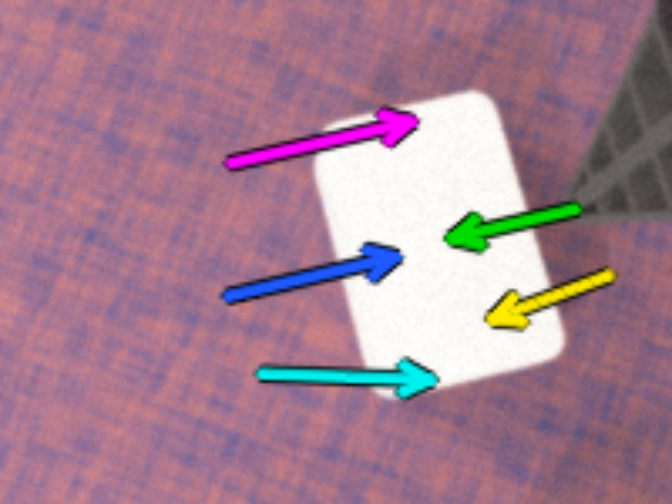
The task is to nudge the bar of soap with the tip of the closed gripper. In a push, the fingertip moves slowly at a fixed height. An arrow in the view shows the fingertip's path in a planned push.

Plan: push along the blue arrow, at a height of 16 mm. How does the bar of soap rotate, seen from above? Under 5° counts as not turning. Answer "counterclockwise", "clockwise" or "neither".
neither
